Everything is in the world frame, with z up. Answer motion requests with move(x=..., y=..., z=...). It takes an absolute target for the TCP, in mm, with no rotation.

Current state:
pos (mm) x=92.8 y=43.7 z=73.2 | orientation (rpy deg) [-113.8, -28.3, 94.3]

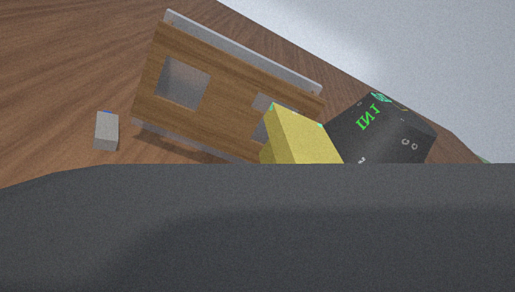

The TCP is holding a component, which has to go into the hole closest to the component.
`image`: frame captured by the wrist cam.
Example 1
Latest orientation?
[-113.8, -28.3, 94.3]
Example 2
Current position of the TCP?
x=92.8 y=43.7 z=73.2
